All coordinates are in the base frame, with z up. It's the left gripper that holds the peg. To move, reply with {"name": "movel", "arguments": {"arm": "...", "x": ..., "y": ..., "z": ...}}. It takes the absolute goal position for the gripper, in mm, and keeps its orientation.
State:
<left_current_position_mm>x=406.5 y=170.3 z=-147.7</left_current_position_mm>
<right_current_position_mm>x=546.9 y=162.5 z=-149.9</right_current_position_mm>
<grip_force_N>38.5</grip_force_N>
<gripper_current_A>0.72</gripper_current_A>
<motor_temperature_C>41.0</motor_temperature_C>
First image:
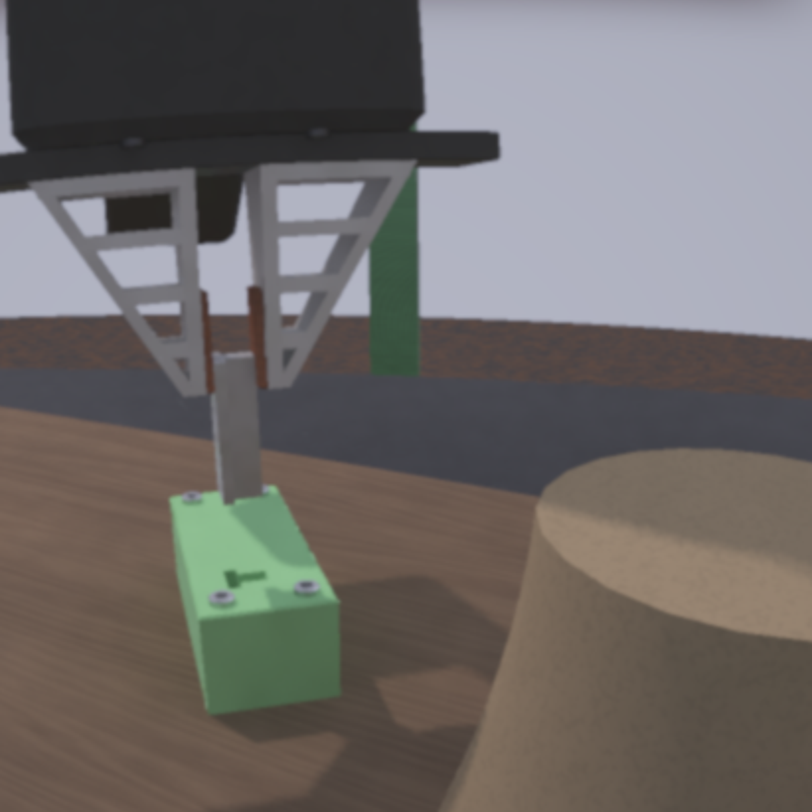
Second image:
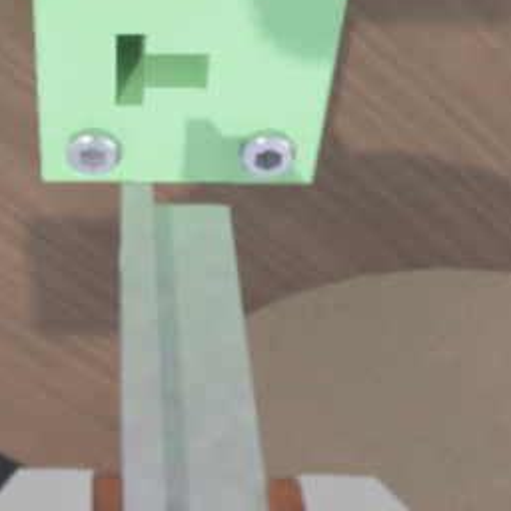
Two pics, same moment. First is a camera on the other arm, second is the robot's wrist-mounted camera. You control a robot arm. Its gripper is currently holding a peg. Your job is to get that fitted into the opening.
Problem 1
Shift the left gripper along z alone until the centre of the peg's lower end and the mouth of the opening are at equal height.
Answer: {"name": "movel", "arguments": {"arm": "left", "x": 406.5, "y": 170.3, "z": -166.6}}

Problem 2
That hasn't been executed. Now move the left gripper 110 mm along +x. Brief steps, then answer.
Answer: Now at x=406.5 y=170.3 z=-147.7
Move by x=110.0 y=0.0 z=0.0
x: 406.5 + 110.0 = 516.5
y: 170.3 + 0.0 = 170.3
z: -147.7 + 0.0 = -147.7
=> {"name": "movel", "arguments": {"arm": "left", "x": 516.5, "y": 170.3, "z": -147.7}}

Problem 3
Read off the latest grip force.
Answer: 38.5 N
